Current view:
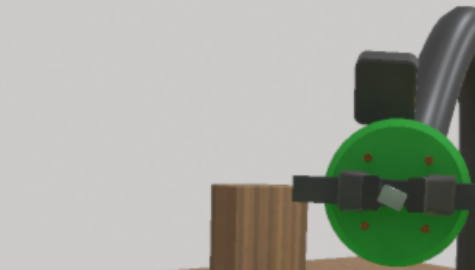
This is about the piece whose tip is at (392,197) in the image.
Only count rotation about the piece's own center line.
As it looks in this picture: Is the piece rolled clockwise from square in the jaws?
Yes
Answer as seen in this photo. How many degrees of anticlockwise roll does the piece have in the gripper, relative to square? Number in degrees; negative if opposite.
-22
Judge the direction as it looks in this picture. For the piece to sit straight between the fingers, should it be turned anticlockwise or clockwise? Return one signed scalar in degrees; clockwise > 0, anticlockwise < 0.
-22
